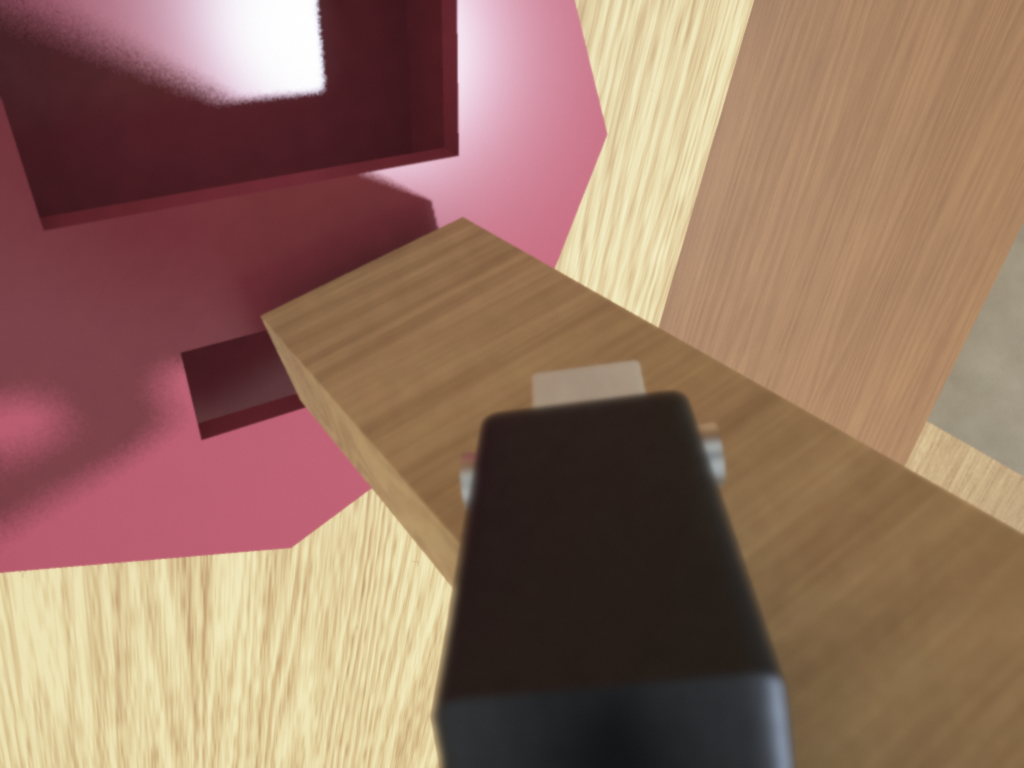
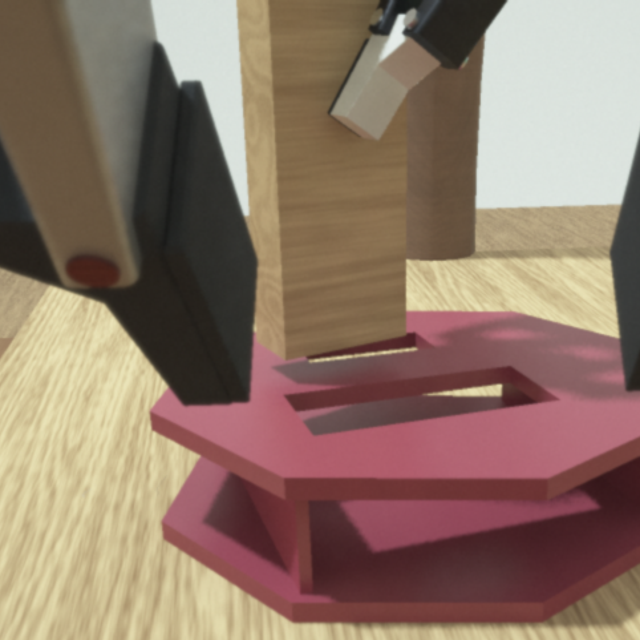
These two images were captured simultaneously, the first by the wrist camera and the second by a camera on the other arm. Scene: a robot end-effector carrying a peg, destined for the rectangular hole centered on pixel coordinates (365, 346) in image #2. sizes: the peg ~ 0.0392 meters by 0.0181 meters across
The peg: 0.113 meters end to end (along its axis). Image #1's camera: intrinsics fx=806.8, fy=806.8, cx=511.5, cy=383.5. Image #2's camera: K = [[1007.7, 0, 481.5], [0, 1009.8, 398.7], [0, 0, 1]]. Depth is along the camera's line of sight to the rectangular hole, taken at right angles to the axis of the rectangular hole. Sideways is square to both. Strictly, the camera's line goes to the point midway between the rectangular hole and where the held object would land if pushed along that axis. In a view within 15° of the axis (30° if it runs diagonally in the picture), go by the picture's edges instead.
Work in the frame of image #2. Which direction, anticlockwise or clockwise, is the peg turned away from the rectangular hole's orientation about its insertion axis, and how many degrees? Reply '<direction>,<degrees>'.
anticlockwise,13

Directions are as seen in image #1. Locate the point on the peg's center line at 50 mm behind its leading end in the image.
(547, 446)

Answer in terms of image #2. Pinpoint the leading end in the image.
(332, 338)

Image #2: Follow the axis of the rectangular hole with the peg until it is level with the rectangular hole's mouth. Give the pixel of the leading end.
(333, 362)

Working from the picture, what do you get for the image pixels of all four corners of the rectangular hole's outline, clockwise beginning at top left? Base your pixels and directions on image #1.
(180, 352), (396, 296), (401, 377), (201, 440)

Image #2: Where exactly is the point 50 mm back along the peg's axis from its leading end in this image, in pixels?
(327, 164)

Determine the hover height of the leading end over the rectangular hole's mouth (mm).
7 mm

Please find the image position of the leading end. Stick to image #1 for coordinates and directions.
(382, 307)

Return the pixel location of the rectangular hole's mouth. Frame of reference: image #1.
(301, 366)

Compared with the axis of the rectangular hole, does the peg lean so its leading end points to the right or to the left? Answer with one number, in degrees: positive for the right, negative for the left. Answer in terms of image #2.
-1

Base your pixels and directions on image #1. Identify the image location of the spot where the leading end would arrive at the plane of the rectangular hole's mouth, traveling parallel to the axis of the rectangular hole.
(364, 290)

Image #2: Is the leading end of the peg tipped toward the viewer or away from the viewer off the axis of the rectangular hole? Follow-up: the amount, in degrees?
Away, 3 deg

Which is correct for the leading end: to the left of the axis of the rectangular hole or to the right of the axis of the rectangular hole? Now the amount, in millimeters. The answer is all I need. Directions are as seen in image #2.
Left, 10 mm

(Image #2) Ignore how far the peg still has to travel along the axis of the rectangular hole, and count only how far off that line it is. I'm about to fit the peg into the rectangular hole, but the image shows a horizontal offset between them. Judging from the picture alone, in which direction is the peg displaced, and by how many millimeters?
Left, 10 mm.

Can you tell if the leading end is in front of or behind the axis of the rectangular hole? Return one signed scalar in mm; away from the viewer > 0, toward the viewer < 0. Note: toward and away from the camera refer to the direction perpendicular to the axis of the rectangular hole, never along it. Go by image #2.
-15

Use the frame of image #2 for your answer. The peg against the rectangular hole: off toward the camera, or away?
toward the camera

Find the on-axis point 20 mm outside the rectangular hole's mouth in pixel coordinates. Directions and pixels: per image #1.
(345, 422)

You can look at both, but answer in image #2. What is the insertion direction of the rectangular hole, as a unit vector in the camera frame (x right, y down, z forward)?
[-0.01, 0.94, 0.34]

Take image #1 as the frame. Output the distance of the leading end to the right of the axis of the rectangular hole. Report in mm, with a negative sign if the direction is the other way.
18

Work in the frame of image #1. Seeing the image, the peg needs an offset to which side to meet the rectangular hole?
The left

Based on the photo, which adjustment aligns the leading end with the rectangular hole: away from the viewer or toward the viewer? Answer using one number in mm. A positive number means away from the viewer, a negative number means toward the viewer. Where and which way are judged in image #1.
3
